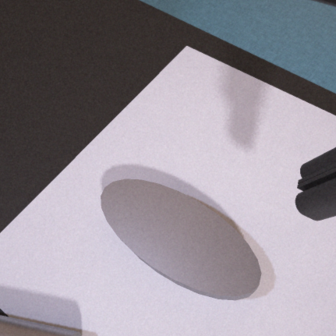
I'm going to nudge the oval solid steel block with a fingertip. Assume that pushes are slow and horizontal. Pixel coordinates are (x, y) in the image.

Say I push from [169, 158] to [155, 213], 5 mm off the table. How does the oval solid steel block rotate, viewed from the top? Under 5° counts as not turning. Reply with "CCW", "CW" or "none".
CCW
